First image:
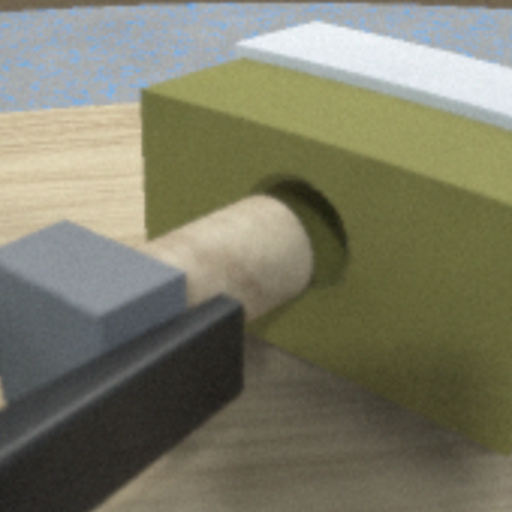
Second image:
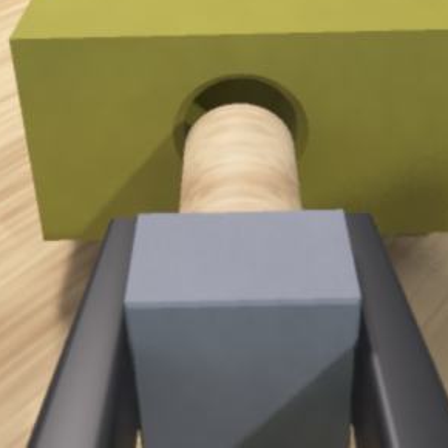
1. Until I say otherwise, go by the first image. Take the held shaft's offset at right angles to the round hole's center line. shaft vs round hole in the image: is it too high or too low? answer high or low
high
